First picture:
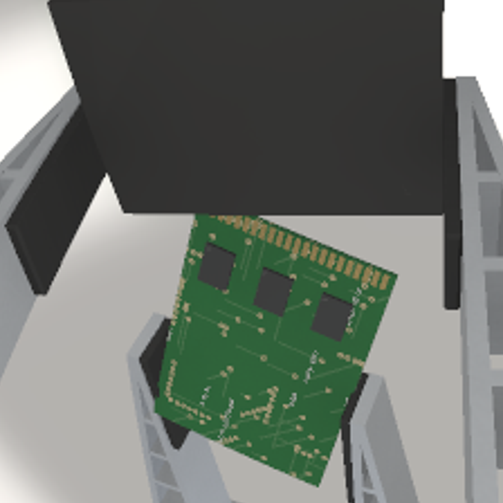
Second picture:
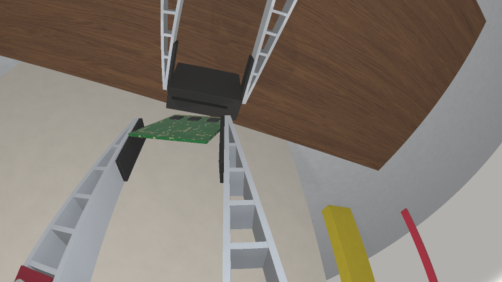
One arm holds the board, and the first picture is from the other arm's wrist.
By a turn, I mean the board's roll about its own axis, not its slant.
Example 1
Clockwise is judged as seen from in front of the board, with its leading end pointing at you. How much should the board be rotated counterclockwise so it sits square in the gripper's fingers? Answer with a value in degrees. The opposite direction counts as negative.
-3

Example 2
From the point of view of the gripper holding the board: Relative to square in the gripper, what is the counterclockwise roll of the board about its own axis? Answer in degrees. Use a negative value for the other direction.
-3

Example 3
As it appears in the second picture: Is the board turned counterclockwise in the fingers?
No

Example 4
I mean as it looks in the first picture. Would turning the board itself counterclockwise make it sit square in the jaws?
No
